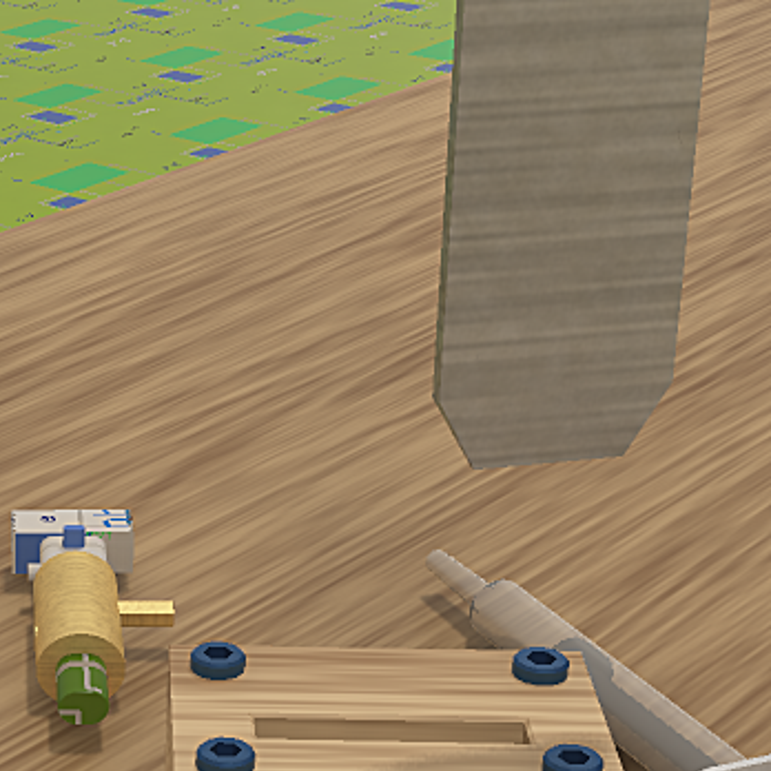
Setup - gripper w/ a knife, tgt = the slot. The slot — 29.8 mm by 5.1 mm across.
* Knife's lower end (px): [547, 461]
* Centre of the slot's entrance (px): [390, 728]
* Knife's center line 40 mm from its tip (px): [577, 82]
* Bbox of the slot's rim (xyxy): [253, 714, 531, 742]
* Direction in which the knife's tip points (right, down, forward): [0.02, 0.93, 0.38]
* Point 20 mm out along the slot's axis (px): [404, 564]
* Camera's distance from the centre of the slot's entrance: 27.7 cm
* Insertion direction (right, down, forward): [0.02, 0.88, 0.47]
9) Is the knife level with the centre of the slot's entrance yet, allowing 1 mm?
No
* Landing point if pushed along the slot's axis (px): [521, 700]
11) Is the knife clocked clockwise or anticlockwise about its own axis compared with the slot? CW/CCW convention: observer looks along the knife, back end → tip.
Anticlockwise
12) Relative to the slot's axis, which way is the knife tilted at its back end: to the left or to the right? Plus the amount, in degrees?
Left, 1°
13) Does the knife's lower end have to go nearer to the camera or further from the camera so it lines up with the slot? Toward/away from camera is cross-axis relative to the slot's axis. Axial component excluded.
Nearer
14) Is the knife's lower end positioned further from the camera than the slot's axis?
Yes
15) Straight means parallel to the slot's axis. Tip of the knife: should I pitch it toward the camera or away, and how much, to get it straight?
Away, 6°
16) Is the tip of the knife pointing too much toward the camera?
Yes
